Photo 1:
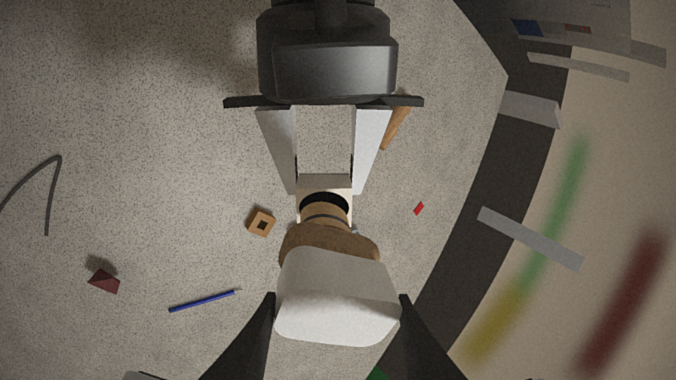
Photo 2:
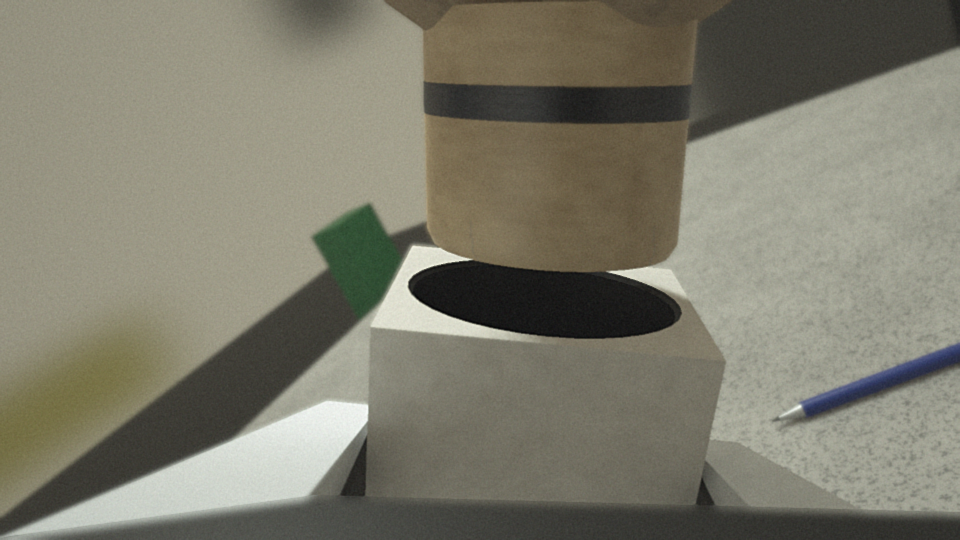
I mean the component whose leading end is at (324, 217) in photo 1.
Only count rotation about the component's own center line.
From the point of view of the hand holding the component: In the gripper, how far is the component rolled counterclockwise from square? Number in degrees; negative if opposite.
-20
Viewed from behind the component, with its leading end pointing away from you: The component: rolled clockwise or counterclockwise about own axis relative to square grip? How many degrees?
20° clockwise
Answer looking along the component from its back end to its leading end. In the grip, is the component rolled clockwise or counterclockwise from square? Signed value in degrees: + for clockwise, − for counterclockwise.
20
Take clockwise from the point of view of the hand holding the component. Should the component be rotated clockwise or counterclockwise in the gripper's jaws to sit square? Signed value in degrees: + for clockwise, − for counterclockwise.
-20
